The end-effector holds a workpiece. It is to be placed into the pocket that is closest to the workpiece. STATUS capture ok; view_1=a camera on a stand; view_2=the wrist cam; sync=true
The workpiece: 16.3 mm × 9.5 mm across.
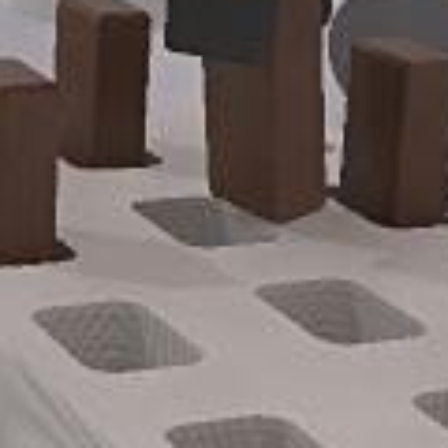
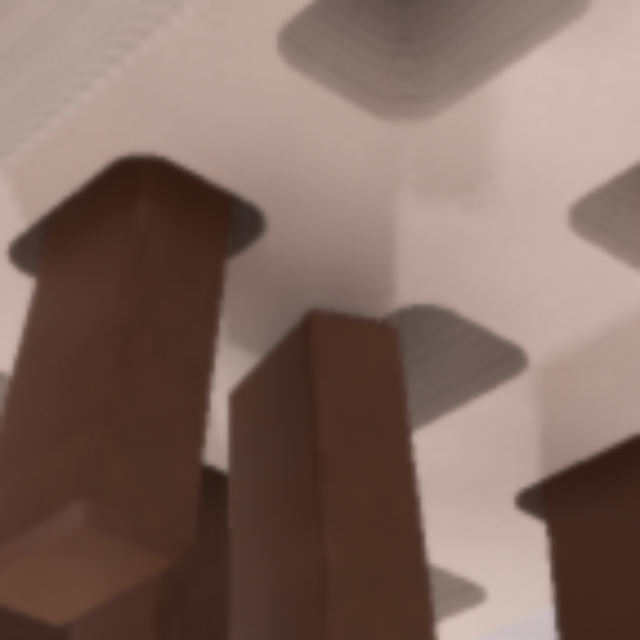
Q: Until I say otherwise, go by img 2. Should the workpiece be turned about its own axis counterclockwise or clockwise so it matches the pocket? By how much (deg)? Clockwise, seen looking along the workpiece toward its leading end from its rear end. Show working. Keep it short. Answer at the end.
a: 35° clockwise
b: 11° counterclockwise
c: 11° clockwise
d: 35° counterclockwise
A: Across its leading end, its midline runs from [273, 346] to [347, 358]
Matched to the pocket, that would run from [277, 342] to [342, 361]
So it's rolled about 11° counterclockwise
Answer: c

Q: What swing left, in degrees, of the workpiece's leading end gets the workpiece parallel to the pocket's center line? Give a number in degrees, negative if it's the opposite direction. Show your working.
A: Leading end at [310, 352]
10 mm back along its center line: [319, 484]
If it were straight, that would be at [303, 481]
The difference has a component of 16.1 px right
At about 11.99 px/mm, that's 16.1 / 11.99 = 1.3 mm
Its rear end leans asin(1.3 / 10) = 7° that way, so its leading end points left
Answer: -7

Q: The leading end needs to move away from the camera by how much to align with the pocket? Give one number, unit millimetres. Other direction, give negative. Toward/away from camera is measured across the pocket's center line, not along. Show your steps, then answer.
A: Img 2: leading end at [310, 352], pocket at [402, 375]
Img 1: leading end at [267, 203], pocket at [204, 220]
Let g be the gap along the axis, d the offset away from img 2's camera, and s the offset to the right in img 2
s ≈ -8.6 mm
In img 2 it looks -1.5 mm out along the axis: 0.9 g + 0.44 d + 0.02 s = -1.5
In img 1 it looks 8.8 mm across the axis (right is positive): -0.93 d - 0.37 s = 8.8
Solving: g = 1.5 mm, d = -6.0 mm
Answer: 6.0

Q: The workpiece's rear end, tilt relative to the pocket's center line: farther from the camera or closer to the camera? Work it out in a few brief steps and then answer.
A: If it were straight, the workpiece would be seen about 63° from end-on
It's seen about 67° from end-on
Its rear end leans 67 - 63 = 4° farther from the camera, so its leading end points closer to the camera
Answer: farther

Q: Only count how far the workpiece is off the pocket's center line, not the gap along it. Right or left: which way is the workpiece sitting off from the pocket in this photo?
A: left

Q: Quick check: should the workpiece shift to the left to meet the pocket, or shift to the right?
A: It should shift to the right.
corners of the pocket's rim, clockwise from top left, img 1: [122, 202], [217, 194], [290, 240], [190, 249]
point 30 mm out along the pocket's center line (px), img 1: [218, 13]
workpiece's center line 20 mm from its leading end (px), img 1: [262, 72]
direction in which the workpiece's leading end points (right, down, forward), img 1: [0.07, 0.93, 0.37]
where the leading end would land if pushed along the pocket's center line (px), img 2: [311, 336]
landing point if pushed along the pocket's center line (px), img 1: [266, 213]
